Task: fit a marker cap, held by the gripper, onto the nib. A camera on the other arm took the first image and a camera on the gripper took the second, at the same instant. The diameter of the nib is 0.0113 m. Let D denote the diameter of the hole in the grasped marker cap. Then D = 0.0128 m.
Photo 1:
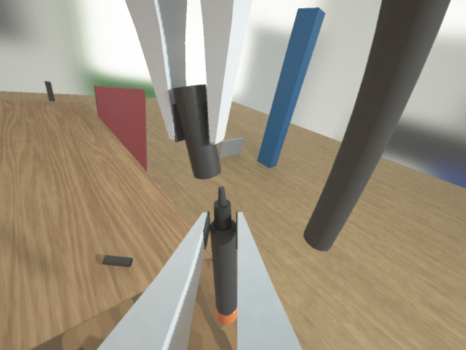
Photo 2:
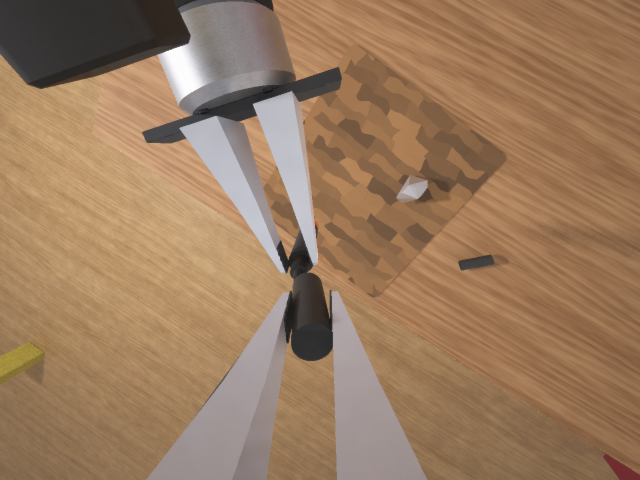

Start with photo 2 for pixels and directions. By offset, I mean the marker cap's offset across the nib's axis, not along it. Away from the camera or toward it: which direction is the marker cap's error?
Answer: Toward the camera.
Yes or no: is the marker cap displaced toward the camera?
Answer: Yes
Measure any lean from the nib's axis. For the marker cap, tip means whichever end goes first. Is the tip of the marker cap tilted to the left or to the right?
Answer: The tip is tilted to the left.
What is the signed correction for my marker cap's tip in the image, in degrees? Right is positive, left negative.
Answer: 6°
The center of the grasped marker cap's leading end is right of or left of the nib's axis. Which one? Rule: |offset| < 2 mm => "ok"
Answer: Right
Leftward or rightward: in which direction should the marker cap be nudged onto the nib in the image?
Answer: Leftward
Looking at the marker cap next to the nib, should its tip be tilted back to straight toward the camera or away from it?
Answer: Its tip should be tilted back toward the camera.
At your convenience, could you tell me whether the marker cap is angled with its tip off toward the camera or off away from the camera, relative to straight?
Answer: Away
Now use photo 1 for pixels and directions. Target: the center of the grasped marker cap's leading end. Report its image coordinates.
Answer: [207, 173]
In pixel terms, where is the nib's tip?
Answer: [221, 187]
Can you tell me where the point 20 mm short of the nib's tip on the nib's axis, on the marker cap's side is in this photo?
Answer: [219, 154]
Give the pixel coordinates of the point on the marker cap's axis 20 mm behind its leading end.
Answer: [200, 138]
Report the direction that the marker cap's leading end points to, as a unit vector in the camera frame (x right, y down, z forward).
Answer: [0.13, 0.92, 0.38]
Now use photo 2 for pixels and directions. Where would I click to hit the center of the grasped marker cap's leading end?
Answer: [307, 286]
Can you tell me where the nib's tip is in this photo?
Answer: [296, 281]
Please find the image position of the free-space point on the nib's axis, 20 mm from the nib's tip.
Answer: [291, 300]
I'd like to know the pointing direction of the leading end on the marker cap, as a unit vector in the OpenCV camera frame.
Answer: [-0.11, -0.23, 0.97]
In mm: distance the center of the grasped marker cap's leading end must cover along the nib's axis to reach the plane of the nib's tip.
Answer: 9.3 mm
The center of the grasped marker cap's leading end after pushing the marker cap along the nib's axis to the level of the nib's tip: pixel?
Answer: [308, 277]
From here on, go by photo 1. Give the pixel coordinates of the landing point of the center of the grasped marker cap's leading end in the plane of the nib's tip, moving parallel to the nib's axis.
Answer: [208, 187]
